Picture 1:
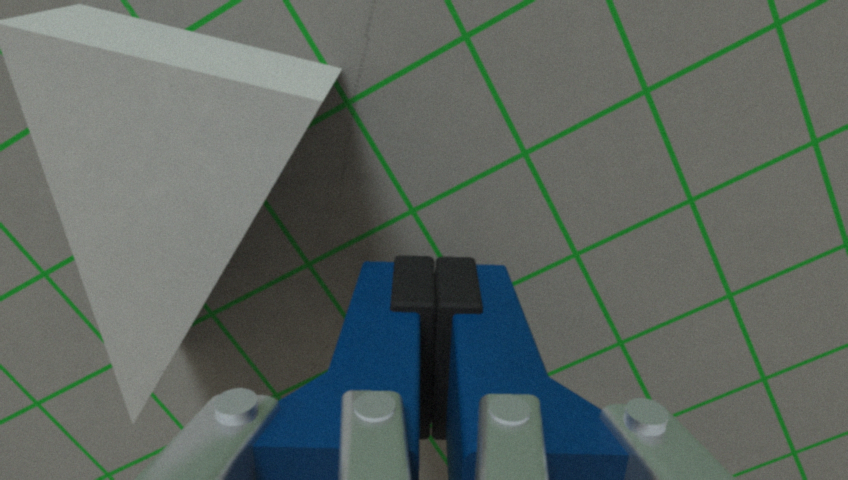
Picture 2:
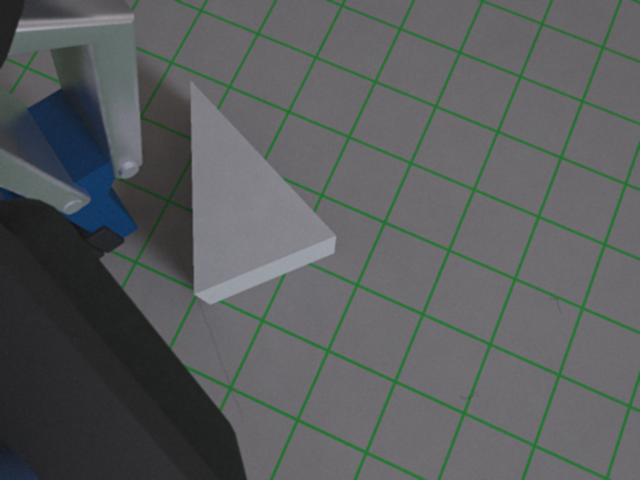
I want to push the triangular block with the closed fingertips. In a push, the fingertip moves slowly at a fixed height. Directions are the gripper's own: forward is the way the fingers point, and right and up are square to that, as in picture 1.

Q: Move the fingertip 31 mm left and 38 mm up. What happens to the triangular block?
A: It slides, and turns counterclockwise by about 30° (seen from above).

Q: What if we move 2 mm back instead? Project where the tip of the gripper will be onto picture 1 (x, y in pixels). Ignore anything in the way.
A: (432, 326)

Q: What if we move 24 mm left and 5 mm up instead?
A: (291, 291)

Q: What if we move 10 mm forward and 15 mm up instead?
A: (434, 221)
